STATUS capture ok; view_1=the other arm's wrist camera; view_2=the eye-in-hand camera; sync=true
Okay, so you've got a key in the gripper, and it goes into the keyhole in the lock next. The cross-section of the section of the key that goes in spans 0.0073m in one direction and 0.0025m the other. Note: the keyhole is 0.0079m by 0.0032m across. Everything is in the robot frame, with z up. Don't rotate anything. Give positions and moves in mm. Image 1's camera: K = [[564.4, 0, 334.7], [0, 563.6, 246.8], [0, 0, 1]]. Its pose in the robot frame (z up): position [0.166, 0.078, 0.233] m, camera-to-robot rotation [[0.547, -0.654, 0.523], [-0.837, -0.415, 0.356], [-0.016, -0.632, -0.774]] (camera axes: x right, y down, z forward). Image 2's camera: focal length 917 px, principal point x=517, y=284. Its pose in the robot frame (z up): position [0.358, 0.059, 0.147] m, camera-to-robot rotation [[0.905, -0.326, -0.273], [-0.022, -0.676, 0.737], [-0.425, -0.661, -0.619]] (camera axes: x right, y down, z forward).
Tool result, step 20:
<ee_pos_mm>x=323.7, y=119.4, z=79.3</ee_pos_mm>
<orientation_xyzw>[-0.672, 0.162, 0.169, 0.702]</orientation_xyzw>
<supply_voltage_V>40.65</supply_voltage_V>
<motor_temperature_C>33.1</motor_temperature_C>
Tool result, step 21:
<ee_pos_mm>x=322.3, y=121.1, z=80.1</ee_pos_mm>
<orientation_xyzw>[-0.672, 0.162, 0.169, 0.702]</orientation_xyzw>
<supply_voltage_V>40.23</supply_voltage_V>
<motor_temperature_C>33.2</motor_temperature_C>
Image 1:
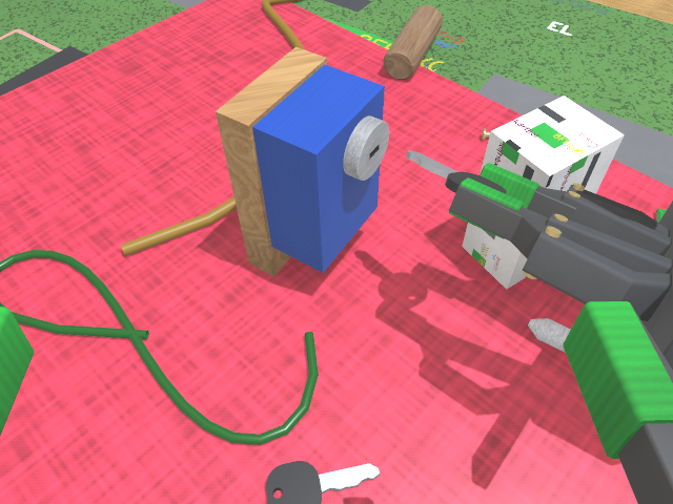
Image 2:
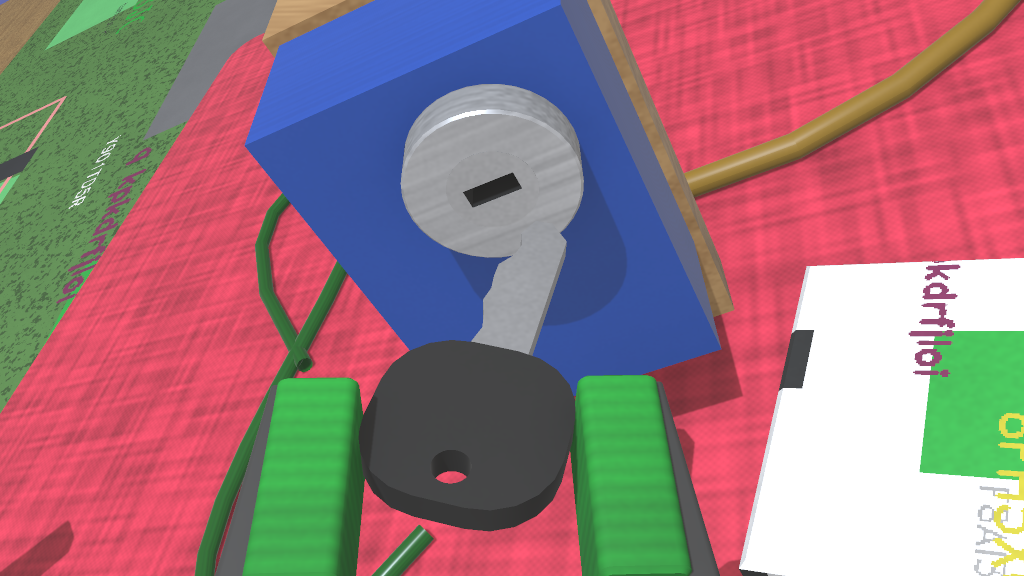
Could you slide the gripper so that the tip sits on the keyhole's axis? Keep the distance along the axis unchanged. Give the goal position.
x=315.2, y=121.1, z=80.7
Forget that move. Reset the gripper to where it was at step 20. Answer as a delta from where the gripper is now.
x=1.4, y=-1.7, z=-0.8
